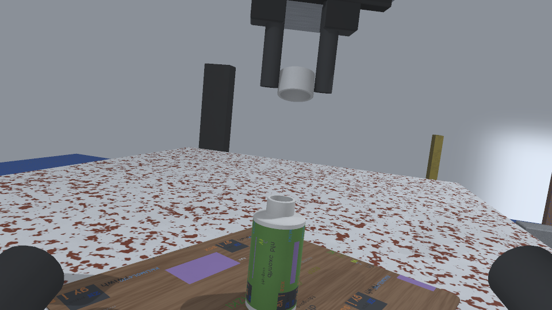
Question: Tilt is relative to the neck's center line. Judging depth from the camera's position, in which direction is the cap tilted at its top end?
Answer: Away from the camera's position
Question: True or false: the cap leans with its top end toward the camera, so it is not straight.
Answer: False
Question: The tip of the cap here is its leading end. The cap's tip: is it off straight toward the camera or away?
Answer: Toward, by 19°.
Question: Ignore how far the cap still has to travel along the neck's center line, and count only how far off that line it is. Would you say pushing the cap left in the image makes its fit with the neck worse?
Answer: No
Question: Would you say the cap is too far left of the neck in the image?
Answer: No
